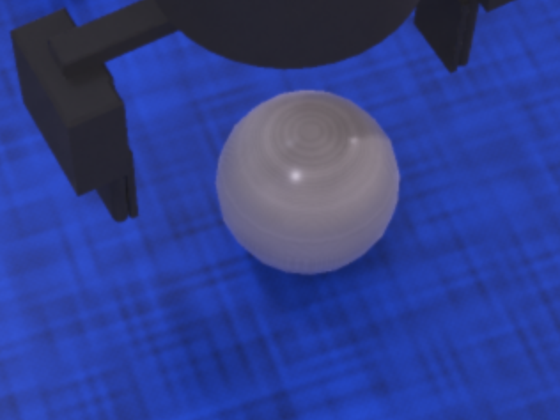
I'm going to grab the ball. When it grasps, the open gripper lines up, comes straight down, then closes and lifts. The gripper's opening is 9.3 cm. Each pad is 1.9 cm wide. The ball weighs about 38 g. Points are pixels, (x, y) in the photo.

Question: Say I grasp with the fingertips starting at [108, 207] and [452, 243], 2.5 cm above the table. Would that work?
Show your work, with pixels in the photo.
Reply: Way in: clear.
The fingers overlap it by 2.4 cm from their tips.
Width at the pads: 4.7 cm
Once gripped, the pads press on it about 20° from head-on.
Weight: about 38 g
Center of mass: [307, 182], 1.5 cm horizontally from the middle of where it's gripped
The pads can hold that.
Answer: Yes
